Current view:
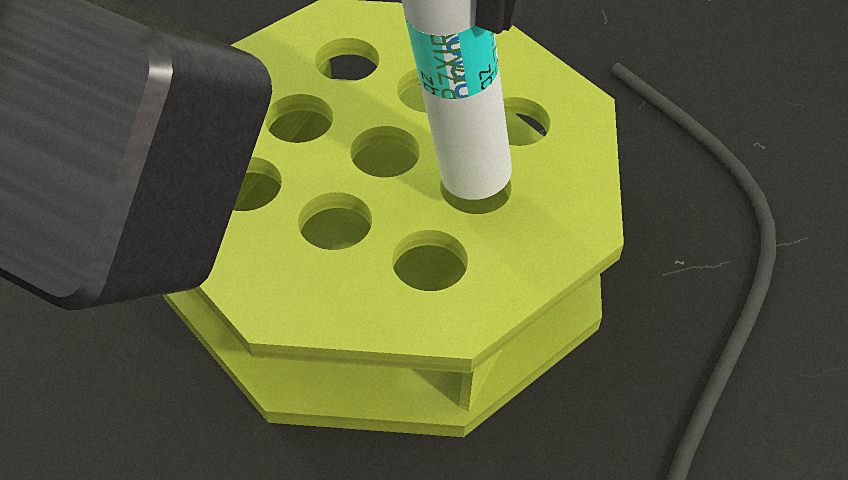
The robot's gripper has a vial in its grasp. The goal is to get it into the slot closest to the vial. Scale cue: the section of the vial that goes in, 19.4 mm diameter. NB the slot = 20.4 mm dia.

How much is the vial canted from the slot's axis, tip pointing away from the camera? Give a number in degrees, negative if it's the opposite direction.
+4

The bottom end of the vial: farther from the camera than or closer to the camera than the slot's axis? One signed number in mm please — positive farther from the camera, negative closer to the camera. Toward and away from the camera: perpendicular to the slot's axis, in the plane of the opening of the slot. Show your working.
Tip at (476, 173), slot at (475, 186)
Gap along the axis ≈ 9.7 mm
Pushed straight in, it lands at (474, 196)
Its miss has a component of 9.9 px closer to the camera
Scale that way ≈ 2.69 px/mm
Offset = 9.9 / 2.69 = 3.7 mm
Answer: -3.7

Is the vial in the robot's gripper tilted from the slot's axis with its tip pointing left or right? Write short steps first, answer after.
Tip at (476, 173)
50 mm back along its center line: (453, 39)
If it were straight, that would be at (489, 31)
The difference has a component of 35.3 px left
At about 4.3 px/mm, that's 35.3 / 4.3 = 8.2 mm
Its upper end leans asin(8.2 / 50) = 9° that way, so its tip points right
Answer: Right

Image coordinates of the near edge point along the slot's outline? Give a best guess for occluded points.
(473, 214)

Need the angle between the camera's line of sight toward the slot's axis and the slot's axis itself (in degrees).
41

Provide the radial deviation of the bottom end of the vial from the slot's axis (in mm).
3.7
